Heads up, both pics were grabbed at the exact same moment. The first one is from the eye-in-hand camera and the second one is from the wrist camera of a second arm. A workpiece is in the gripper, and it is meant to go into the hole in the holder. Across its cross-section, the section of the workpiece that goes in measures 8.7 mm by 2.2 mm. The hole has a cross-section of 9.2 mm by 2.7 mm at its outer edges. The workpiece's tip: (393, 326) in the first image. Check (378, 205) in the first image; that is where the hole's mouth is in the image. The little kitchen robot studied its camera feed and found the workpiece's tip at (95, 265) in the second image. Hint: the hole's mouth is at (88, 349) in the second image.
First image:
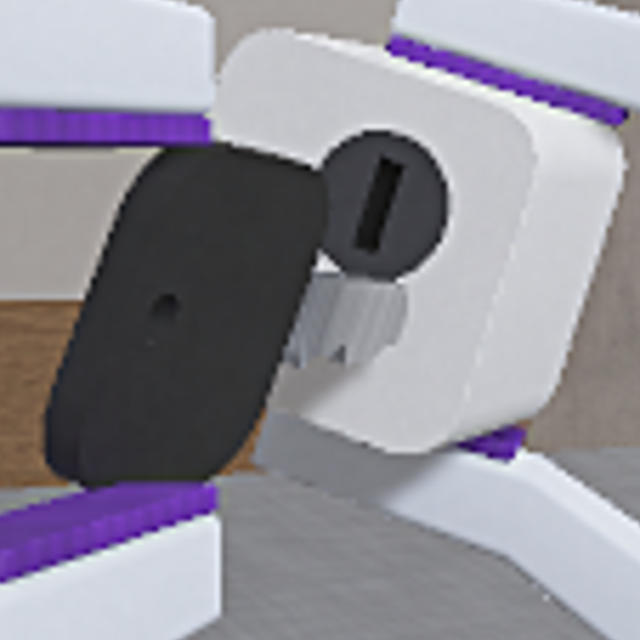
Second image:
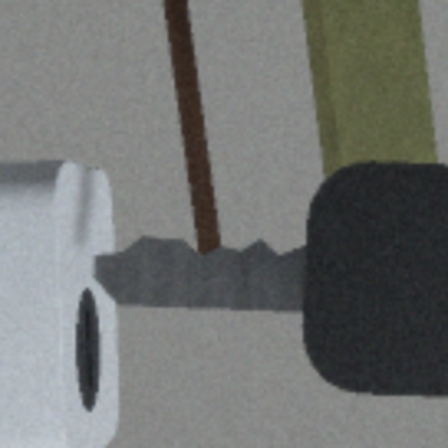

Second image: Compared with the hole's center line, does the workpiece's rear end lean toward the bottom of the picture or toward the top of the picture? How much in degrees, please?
5° down

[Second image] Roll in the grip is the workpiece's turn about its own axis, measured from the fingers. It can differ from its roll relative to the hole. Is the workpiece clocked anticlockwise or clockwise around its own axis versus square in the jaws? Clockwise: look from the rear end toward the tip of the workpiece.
Clockwise

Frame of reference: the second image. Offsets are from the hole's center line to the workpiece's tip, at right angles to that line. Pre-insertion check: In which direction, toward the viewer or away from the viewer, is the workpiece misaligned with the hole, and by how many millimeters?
Toward the viewer, 7 mm

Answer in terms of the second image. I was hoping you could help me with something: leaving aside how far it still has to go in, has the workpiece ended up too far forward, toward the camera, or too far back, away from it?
forward

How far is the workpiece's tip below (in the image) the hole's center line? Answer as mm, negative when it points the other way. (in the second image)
-10

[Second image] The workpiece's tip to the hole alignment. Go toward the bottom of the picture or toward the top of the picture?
Down

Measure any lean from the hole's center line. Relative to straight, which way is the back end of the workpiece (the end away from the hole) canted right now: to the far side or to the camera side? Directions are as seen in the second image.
Far side

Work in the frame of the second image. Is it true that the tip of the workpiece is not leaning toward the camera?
No
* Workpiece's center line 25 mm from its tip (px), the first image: (270, 319)
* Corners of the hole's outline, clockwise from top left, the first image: (380, 156), (405, 164), (376, 254), (351, 246)
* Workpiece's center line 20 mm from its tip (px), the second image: (272, 272)
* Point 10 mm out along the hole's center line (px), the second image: (173, 345)
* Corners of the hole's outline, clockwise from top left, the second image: (84, 311), (89, 310), (92, 386), (87, 389)
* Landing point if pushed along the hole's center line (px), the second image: (74, 266)
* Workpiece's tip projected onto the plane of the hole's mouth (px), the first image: (402, 325)

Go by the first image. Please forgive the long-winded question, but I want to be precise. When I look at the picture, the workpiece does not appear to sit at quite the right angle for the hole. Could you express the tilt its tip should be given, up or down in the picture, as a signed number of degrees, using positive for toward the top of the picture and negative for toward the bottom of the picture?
+5°

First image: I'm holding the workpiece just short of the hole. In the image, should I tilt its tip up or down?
Up

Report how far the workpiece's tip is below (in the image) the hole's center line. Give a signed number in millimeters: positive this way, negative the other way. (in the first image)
12
